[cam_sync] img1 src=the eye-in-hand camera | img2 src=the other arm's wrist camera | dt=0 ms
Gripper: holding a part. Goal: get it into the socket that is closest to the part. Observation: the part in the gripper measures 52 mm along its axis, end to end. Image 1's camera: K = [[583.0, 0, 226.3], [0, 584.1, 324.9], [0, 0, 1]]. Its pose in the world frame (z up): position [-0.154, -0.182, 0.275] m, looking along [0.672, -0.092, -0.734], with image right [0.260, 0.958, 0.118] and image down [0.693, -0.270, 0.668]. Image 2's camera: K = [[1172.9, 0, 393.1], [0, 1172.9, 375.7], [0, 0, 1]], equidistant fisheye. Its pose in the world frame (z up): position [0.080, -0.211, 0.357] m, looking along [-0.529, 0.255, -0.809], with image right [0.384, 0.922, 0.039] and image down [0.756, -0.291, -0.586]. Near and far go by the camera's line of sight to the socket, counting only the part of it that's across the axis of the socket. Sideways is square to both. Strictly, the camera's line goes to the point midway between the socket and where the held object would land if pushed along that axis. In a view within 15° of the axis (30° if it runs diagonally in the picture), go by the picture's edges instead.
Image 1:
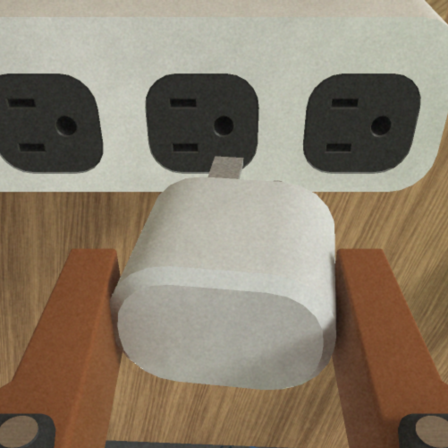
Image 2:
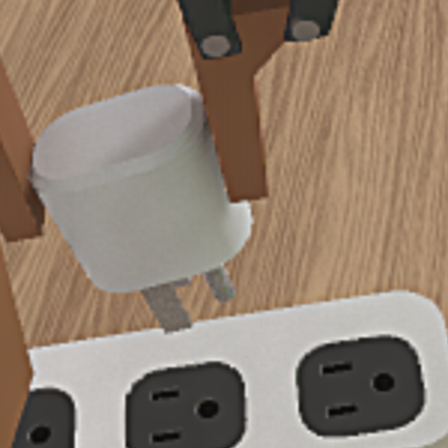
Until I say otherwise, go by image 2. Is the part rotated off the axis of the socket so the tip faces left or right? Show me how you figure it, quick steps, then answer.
Tip at (201, 301)
50 mm back along its center line: (115, 139)
If it were straight, that would be at (148, 138)
The difference has a component of 31.2 px left
At about 5.24 px/mm, that's 31.2 / 5.24 = 6.0 mm
Its back end leans asin(6.0 / 50) = 7° that way, so its tip points right
So: right

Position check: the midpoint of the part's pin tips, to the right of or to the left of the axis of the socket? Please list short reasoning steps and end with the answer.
Tip at (201, 301), socket at (184, 411)
Gap along the axis ≈ 37.8 mm
Pushed straight in, it lands at (233, 397)
Its miss has a component of 50.5 px right
Scale that way ≈ 4.04 px/mm
Offset = 50.5 / 4.04 = 12.5 mm
So: right

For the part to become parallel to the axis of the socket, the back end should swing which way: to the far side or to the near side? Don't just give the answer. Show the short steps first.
Tip at (201, 301)
50 mm back along its center line: (115, 139)
If it were straight, that would be at (148, 138)
The difference has a component of 11.1 px to the far side
At about 3.37 px/mm, that's 11.1 / 3.37 = 3.3 mm
Its back end leans asin(3.3 / 50) = 4° that way, so its tip points to the near side
So: near side

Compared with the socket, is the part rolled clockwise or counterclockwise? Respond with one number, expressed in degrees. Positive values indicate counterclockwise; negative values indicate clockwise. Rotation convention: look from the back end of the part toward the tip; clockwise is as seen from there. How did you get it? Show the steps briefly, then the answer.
Across its tip, its midline runs from (166, 310) to (236, 292)
Matched to the socket, that would run from (166, 310) to (236, 292)
So it's rolled about 0°
So: 0
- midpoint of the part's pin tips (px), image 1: (251, 187)
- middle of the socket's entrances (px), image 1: (202, 126)
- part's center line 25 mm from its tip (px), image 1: (238, 247)
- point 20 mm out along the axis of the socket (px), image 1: (200, 159)
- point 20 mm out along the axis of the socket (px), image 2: (165, 364)
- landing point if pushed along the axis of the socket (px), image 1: (247, 118)
